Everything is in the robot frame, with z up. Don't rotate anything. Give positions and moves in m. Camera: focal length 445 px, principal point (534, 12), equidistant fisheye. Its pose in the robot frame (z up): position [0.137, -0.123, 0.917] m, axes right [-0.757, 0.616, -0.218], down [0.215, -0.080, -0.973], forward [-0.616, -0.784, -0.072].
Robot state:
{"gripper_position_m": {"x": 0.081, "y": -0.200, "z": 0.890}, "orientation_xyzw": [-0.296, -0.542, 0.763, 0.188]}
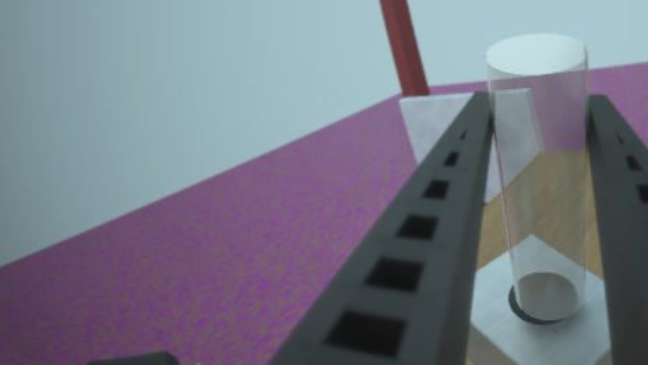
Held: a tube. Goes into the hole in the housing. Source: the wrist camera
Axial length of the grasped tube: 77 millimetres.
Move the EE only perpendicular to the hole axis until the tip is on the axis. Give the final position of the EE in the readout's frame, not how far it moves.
{"x": 0.081, "y": -0.203, "z": 0.891}
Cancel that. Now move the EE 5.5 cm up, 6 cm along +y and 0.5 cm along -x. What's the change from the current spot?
{"x": -0.005, "y": 0.060, "z": 0.055}
